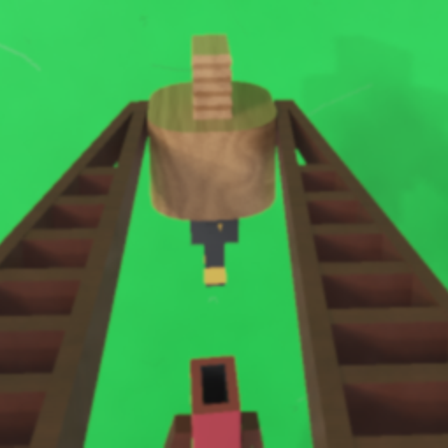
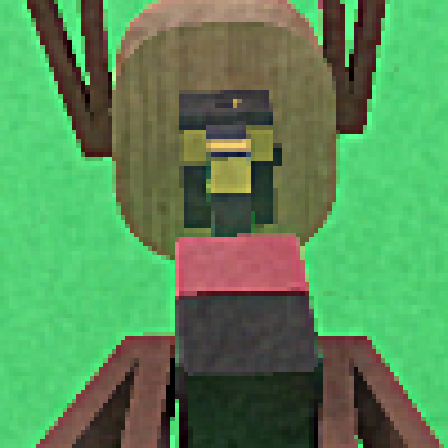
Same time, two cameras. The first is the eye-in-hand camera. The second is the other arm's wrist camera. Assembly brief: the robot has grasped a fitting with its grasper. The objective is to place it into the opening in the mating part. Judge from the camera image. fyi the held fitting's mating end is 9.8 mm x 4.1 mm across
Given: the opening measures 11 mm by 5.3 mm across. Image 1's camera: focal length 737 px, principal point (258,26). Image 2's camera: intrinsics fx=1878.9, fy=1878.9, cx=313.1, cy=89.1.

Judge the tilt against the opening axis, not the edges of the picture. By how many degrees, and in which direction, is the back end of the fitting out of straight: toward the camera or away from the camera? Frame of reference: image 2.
3°, away from the camera
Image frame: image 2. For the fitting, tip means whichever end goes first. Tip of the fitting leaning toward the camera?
Yes
